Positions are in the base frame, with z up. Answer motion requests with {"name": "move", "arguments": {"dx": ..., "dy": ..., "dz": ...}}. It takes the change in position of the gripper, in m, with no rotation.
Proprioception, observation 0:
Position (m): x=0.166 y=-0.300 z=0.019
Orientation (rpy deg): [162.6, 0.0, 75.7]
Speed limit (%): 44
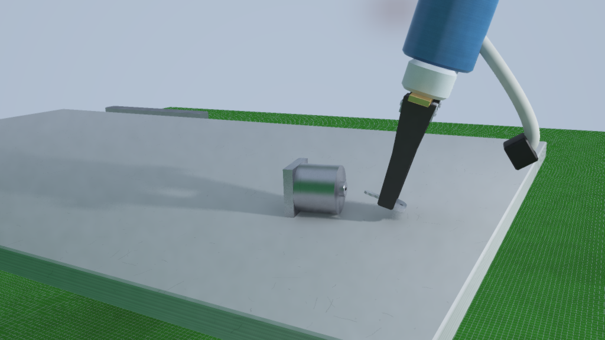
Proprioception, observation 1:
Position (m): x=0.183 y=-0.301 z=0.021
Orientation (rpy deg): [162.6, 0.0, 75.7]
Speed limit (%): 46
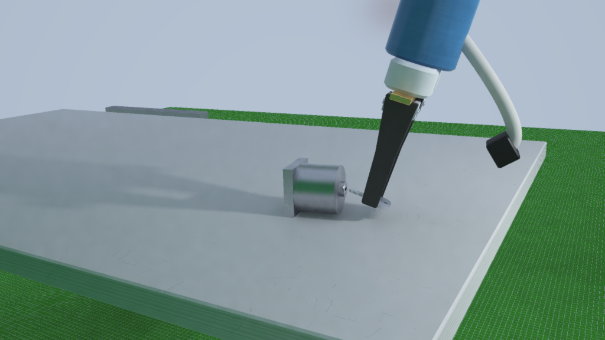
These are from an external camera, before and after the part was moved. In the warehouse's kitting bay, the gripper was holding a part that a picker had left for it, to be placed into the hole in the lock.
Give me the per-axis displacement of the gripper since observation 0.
x=0.017 y=-0.001 z=0.002
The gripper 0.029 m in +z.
{"name": "move", "arguments": {"dx": 0.000, "dy": 0.000, "dz": 0.029}}
